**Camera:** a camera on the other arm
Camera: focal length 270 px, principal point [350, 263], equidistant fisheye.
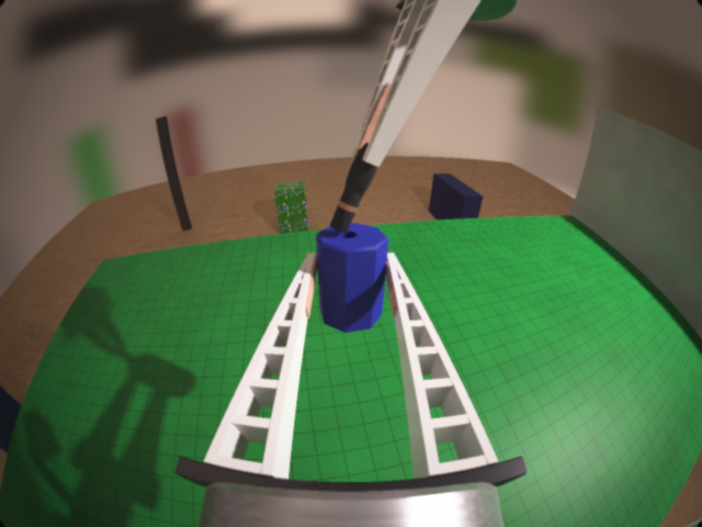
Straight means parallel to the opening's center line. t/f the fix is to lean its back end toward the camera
true
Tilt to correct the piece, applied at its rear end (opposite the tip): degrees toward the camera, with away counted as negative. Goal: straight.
6°
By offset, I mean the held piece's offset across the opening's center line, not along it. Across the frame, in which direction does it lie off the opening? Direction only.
left
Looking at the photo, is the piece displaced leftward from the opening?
Yes
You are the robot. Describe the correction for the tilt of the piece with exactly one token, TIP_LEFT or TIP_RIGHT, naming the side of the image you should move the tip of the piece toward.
TIP_RIGHT
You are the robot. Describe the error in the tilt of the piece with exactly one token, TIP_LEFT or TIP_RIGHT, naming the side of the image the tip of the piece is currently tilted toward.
TIP_LEFT
